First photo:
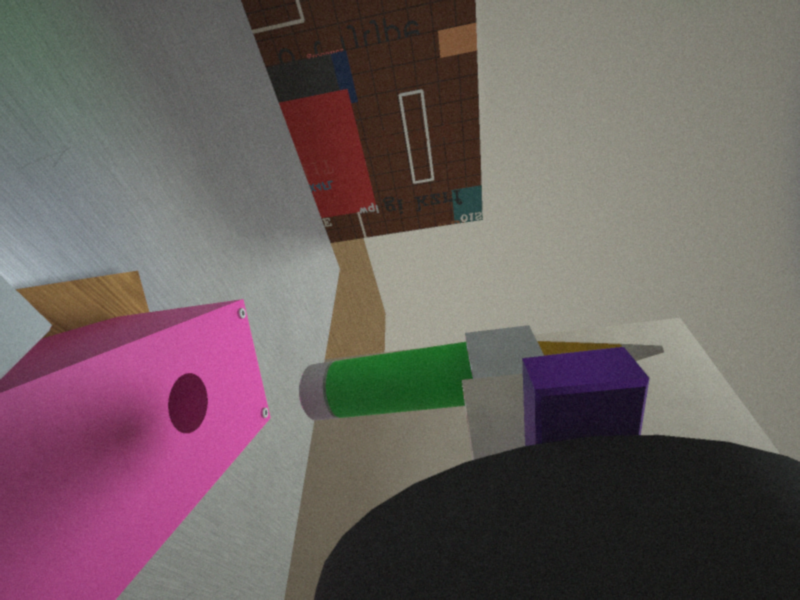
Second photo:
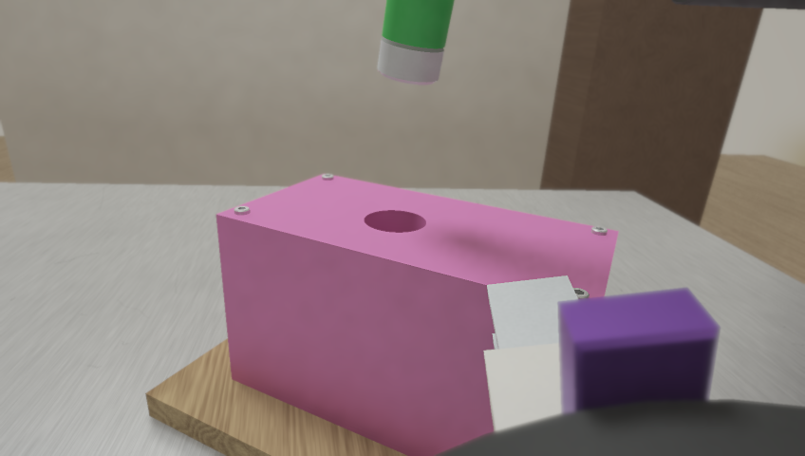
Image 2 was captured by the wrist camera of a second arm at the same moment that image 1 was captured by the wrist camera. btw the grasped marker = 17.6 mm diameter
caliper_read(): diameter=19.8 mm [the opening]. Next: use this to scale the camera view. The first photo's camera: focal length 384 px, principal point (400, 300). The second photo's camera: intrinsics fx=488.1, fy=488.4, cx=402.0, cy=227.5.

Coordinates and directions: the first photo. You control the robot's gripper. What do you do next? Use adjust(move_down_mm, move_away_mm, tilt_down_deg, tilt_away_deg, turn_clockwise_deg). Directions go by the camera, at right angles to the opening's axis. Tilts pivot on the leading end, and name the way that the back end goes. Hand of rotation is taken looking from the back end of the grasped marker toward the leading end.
adjust(-0.9, 1.2, 1, 11, 0)
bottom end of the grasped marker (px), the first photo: (312, 392)
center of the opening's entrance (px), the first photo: (189, 402)
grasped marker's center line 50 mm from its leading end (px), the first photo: (467, 373)
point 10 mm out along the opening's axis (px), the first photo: (217, 399)
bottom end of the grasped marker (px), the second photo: (407, 76)
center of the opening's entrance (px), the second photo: (395, 220)
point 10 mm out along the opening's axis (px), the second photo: (396, 190)
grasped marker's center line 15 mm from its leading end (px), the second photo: (417, 20)
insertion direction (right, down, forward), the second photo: [-0.05, 0.93, 0.37]
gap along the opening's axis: 43.8 mm
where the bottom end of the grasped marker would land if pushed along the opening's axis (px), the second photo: (399, 221)
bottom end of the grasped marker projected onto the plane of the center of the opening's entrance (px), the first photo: (186, 405)
